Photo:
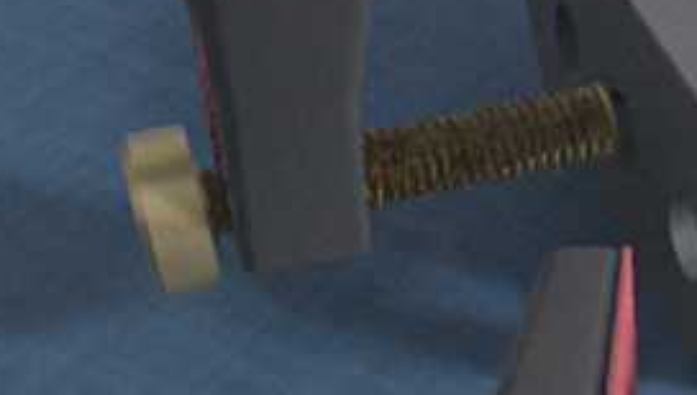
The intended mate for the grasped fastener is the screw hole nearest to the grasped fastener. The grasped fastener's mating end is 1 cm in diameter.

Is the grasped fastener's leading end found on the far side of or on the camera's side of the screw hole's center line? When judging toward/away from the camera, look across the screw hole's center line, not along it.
Camera's side
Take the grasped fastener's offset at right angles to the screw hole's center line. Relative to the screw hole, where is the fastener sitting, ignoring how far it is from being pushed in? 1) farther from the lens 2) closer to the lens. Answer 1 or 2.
2
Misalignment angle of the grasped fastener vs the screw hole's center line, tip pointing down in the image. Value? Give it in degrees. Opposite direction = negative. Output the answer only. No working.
-1.5
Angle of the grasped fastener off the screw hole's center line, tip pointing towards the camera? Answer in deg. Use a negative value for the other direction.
0.8
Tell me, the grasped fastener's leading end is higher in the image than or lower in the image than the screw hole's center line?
Higher
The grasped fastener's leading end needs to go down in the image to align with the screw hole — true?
Yes
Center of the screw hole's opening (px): [622, 131]
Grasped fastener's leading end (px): [606, 120]
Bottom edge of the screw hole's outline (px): [630, 174]
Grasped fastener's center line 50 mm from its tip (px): [192, 207]
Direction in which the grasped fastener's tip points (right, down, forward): [0.92, -0.23, 0.31]
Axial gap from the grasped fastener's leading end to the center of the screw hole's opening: 2.6 mm
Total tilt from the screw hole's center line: 1.7°
